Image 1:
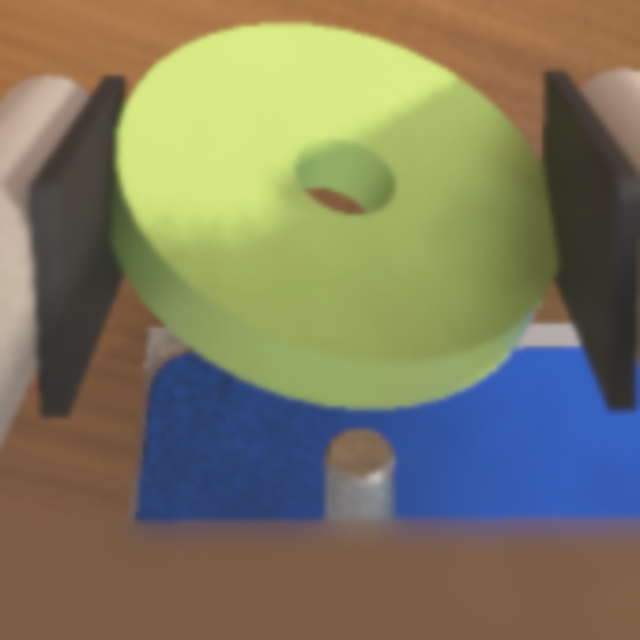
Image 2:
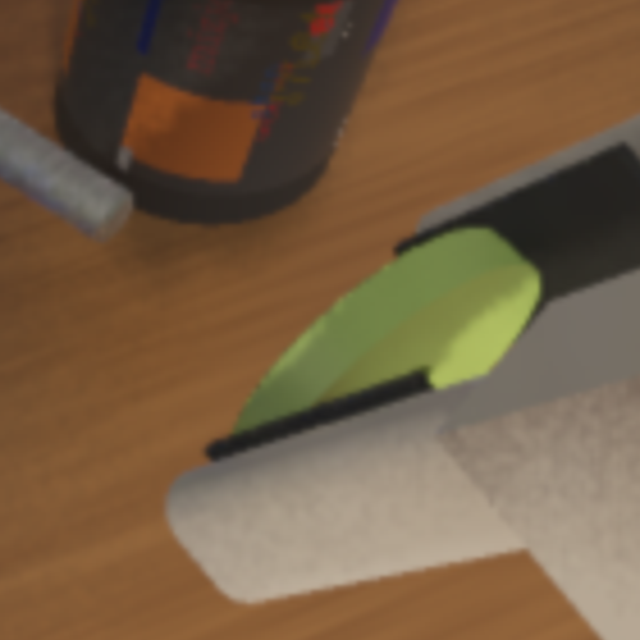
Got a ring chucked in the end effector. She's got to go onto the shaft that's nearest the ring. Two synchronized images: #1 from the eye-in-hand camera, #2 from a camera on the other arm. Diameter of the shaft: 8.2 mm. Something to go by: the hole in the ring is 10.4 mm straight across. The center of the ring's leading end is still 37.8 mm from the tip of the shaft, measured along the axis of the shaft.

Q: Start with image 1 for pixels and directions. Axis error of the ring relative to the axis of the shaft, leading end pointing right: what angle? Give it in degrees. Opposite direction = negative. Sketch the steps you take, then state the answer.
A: Leading end at (326, 225)
10 mm back along its center line: (352, 156)
If it were straight, that would be at (325, 152)
The difference has a component of 27.3 px right
At about 10.26 px/mm, that's 27.3 / 10.26 = 2.7 mm
Its back end leans asin(2.7 / 10) = 16° that way, so its leading end points left
=> -16
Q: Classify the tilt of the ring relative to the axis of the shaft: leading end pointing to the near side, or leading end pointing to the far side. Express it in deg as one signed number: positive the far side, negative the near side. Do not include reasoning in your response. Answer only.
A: 1
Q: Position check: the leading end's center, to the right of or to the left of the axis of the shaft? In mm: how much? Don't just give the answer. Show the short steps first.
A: Leading end at (326, 225), shaft at (359, 453)
Gap along the axis ≈ 37.8 mm
Pushed straight on, it lands at (330, 452)
Its miss has a component of 29.4 px left
Scale that way ≈ 8.52 px/mm
Offset = 29.4 / 8.52 = 3.5 mm
=> 3.5 mm left
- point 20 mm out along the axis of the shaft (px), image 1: (359, 340)
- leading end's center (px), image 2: (361, 355)
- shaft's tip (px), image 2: (118, 220)
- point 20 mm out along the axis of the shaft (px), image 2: (236, 297)
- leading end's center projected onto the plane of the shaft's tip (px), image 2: (132, 207)
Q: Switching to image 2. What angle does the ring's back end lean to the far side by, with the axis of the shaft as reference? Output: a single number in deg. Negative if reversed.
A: -11
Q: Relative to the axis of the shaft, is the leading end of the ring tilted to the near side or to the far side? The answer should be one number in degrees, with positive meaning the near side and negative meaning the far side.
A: -11
